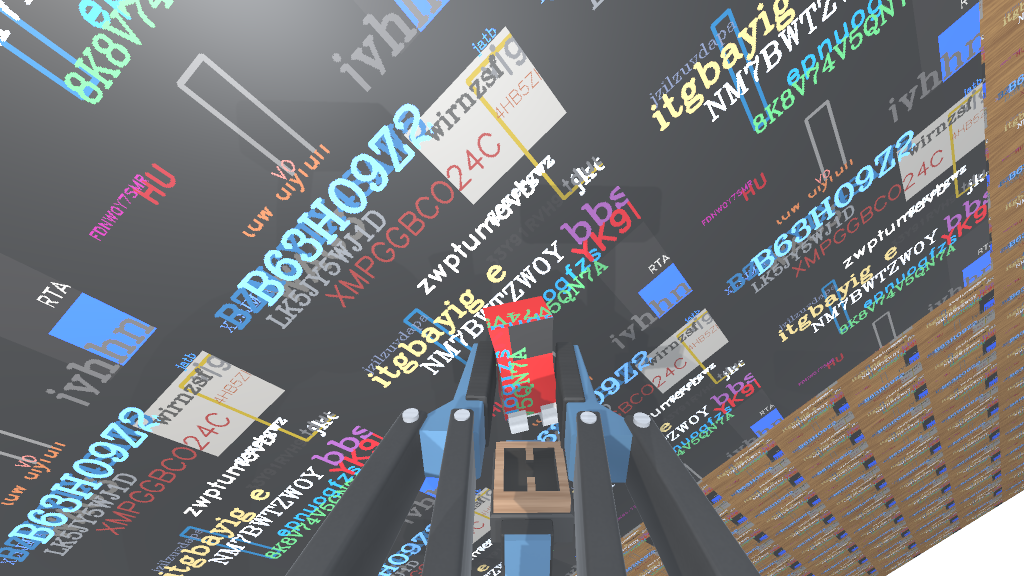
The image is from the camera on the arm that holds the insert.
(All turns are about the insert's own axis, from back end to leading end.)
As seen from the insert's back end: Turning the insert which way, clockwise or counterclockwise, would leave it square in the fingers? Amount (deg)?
13° clockwise
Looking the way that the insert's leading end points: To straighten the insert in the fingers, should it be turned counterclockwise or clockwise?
clockwise
